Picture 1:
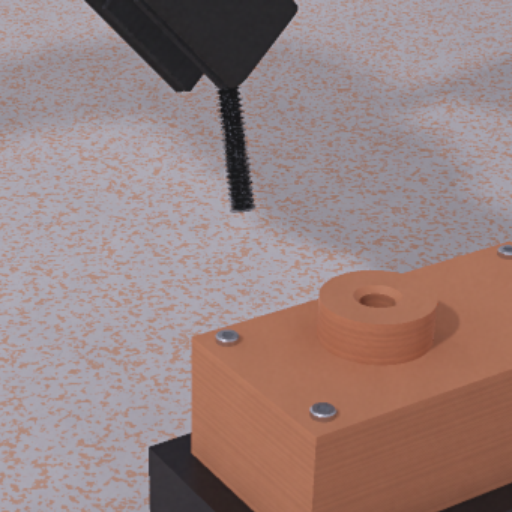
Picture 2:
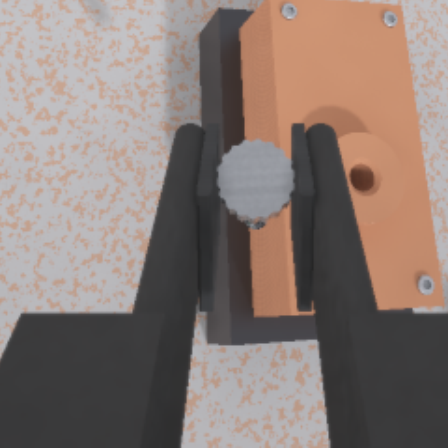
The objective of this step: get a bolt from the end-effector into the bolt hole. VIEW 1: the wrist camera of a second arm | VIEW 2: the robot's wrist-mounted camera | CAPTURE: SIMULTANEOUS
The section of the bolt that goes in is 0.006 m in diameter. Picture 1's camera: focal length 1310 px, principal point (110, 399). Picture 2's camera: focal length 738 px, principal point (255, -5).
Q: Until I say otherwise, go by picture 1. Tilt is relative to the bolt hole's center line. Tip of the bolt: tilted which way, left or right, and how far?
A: 9.0° to the right

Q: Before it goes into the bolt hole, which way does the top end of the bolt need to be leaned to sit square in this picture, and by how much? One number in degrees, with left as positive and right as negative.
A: -9.0°

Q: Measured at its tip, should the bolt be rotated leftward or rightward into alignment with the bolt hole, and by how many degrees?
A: Leftward, 9.0°

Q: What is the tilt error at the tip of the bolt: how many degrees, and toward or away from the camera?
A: 16.4° toward the camera

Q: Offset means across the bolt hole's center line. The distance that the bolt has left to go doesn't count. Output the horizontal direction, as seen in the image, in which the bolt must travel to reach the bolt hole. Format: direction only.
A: right

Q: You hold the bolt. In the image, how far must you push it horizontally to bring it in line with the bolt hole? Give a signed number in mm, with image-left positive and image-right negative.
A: -29 mm

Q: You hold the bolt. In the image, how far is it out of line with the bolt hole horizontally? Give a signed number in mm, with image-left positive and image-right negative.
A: +29 mm

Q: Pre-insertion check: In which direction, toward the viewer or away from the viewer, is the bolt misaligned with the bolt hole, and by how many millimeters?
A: Away from the viewer, 21 mm
